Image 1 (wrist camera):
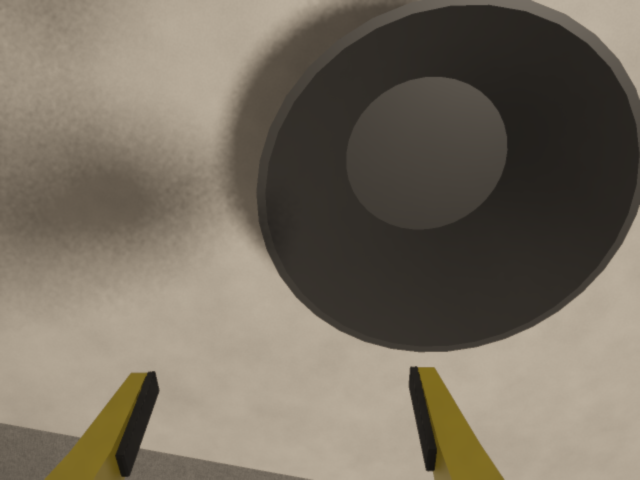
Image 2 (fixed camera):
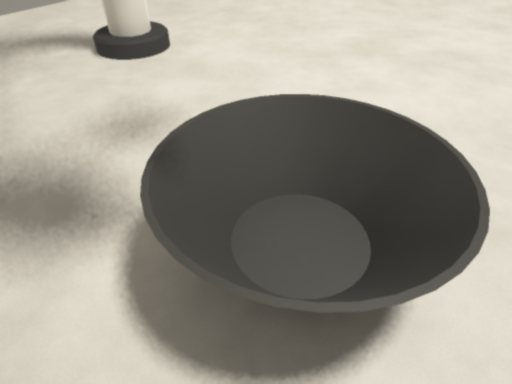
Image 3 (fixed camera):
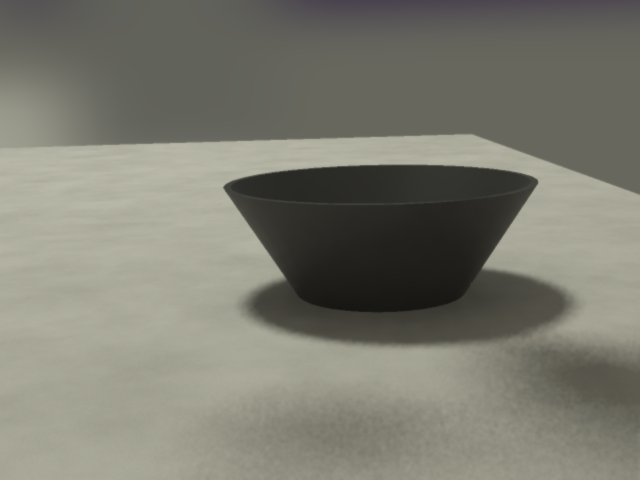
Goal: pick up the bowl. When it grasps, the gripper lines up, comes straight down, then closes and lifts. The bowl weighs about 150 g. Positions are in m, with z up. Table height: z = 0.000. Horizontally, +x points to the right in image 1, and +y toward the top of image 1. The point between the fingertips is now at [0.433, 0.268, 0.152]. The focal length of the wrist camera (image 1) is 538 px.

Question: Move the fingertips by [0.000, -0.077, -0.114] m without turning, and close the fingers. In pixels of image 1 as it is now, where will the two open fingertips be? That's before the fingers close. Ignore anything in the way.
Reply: [241, 332] and [361, 330]

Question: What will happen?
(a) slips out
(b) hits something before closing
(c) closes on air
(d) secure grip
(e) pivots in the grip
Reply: b

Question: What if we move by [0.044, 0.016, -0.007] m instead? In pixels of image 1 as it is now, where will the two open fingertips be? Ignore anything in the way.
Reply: [344, 306] and [597, 301]

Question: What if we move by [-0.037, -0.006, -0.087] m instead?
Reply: [123, 229] and [277, 226]

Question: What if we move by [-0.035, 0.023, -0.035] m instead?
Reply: [51, 224] and [267, 219]
